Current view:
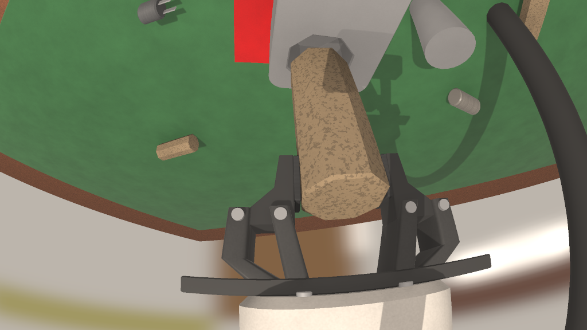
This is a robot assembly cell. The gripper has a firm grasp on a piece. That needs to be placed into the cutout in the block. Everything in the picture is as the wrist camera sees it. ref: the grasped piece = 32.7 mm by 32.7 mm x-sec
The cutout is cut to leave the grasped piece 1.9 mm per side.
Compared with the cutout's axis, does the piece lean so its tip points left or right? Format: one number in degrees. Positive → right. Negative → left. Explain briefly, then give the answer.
Tip at (318, 70)
50 mm back along its center line: (331, 129)
If it were straight, that would be at (326, 143)
The difference has a component of 6.1 px right
At about 2.1 px/mm, that's 6.1 / 2.1 = 2.9 mm
Its back end leans asin(2.9 / 50) = 3° that way, so its tip points left
So: -3
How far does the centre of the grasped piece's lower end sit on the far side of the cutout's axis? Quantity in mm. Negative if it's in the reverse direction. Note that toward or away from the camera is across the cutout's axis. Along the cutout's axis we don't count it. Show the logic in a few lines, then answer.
Tip at (318, 70), cutout at (319, 61)
Gap along the axis ≈ 3.4 mm
Pushed straight in, it lands at (317, 66)
Its miss has a component of 5.5 px farther from the camera
Scale that way ≈ 1.19 px/mm
Offset = 5.5 / 1.19 = 4.6 mm
So: 4.6
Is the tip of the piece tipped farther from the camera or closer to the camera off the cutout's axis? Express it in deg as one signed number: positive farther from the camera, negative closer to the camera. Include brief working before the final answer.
If it were straight, the piece would be seen about 45° from end-on
It's seen about 34° from end-on
Its back end leans 45 - 34 = 11° closer to the camera, so its tip points farther from the camera
So: 11
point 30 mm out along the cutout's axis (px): (325, 99)
